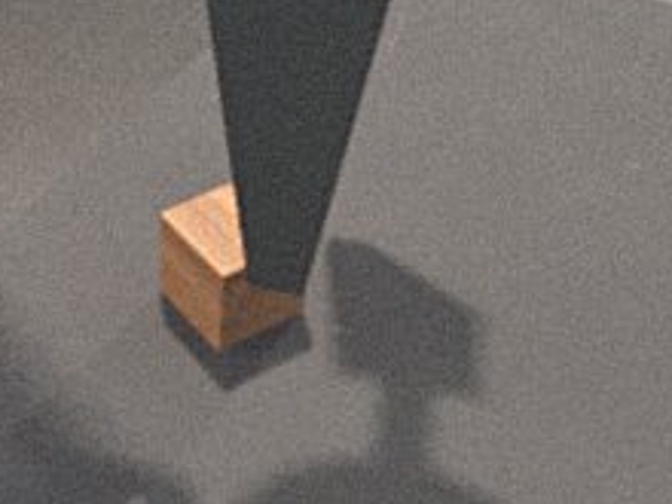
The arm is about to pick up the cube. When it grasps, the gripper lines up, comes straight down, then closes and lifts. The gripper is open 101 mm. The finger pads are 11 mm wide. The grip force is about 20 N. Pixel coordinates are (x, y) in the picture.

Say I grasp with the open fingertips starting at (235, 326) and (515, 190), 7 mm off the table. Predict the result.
A finger hits the cube on the way in.
